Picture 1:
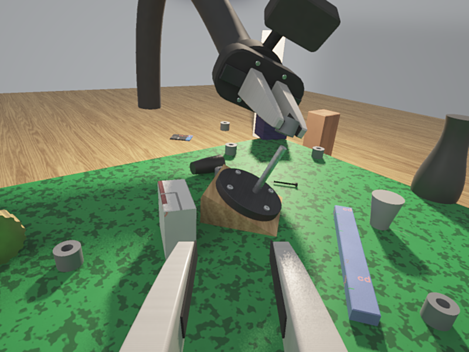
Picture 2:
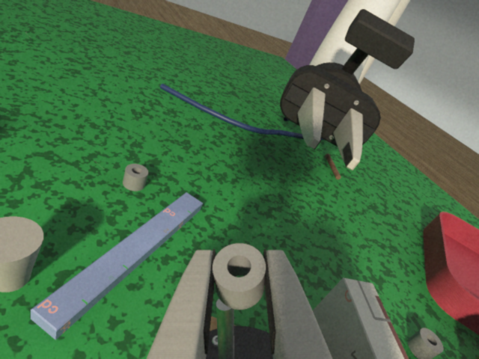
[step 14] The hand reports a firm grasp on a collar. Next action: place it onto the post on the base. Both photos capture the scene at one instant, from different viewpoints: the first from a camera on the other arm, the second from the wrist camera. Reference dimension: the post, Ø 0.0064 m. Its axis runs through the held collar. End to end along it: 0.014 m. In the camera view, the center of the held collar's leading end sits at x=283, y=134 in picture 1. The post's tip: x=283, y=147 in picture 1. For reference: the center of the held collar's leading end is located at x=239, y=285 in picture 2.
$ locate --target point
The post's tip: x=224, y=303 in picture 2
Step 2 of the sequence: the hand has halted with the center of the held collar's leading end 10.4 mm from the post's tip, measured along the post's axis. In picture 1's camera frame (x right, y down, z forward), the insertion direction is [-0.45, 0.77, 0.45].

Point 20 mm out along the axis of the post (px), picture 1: x=296, y=127
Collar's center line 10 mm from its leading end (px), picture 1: x=288, y=123
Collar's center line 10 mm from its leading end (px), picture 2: x=239, y=271
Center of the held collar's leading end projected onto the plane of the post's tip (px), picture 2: x=239, y=307
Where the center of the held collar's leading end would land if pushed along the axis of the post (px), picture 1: x=277, y=144
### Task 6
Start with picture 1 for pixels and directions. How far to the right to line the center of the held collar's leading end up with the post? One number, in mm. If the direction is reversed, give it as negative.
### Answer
6
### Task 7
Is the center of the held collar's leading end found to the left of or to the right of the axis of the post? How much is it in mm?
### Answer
Left, 6 mm
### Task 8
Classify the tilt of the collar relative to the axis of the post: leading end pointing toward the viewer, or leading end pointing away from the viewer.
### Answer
Toward
